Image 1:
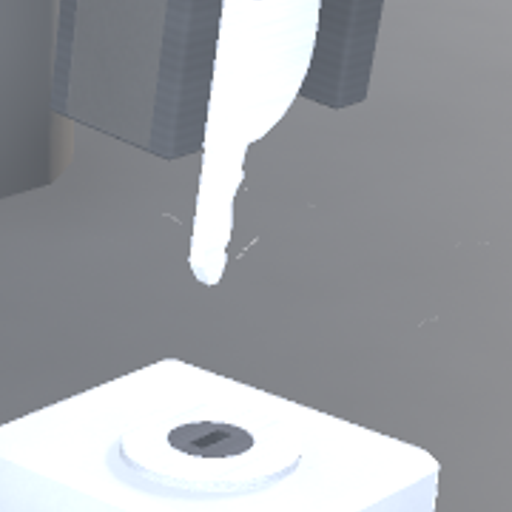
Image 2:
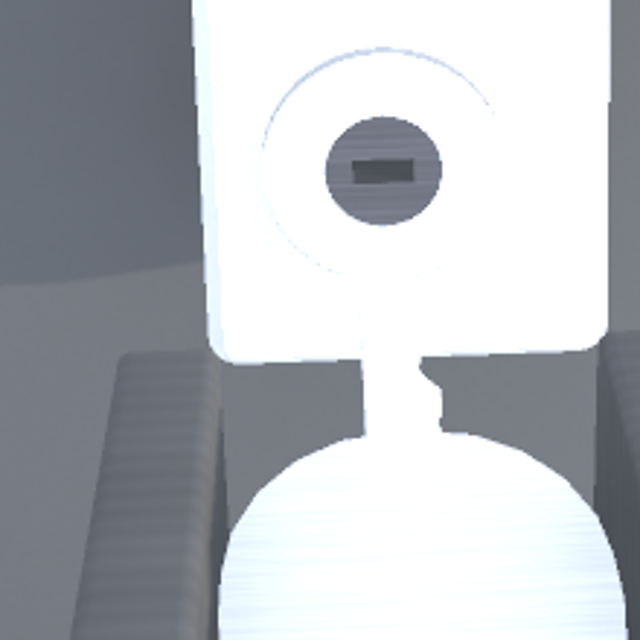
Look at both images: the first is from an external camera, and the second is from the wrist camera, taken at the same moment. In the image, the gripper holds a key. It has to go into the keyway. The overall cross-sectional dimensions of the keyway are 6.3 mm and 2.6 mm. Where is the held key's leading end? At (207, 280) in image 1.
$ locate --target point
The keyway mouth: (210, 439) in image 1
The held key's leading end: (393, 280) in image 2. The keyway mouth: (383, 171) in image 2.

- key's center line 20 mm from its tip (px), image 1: (228, 136)
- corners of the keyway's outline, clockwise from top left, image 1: (188, 443), (217, 430), (232, 435), (203, 449)
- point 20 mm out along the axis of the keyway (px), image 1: (218, 301)
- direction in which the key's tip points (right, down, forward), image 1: [-0.10, 0.83, 0.56]
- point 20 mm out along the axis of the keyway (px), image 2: (392, 284)
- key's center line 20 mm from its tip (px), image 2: (408, 462)
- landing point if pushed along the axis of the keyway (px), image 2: (382, 153)
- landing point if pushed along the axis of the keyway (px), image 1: (199, 435)
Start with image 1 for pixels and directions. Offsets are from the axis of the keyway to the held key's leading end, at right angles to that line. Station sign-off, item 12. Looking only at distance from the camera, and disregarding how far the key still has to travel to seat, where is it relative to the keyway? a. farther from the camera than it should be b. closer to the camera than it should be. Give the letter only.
a
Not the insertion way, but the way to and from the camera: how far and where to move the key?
1.2 mm closer to the camera
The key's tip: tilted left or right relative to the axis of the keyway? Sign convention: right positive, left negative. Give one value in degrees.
-4.9
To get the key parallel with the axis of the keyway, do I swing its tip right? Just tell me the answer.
yes
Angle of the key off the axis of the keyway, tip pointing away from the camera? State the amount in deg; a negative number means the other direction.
+3.5
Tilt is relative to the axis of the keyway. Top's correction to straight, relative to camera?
3.5° away from the camera.
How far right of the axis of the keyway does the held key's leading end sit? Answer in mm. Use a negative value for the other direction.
-1.5
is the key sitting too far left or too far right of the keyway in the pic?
too far left
